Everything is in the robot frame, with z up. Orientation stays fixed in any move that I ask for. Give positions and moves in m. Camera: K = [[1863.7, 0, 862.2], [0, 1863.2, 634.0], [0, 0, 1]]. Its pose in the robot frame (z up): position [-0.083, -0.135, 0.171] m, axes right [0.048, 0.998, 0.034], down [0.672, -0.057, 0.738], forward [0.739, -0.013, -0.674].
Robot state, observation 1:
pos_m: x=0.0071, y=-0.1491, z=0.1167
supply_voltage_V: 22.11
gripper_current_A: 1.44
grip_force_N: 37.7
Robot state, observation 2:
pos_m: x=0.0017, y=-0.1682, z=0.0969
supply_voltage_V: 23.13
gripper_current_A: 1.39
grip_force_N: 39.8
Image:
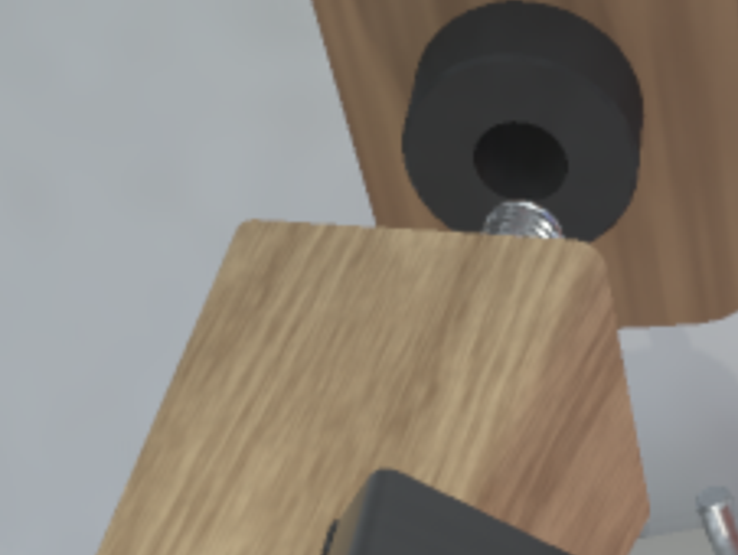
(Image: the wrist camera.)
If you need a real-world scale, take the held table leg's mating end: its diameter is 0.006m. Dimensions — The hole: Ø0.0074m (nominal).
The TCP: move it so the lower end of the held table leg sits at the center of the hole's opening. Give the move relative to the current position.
x=0.0000, y=-0.0013, z=-0.0093
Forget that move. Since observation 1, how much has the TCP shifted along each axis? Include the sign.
x=-0.0054, y=-0.0191, z=-0.0198
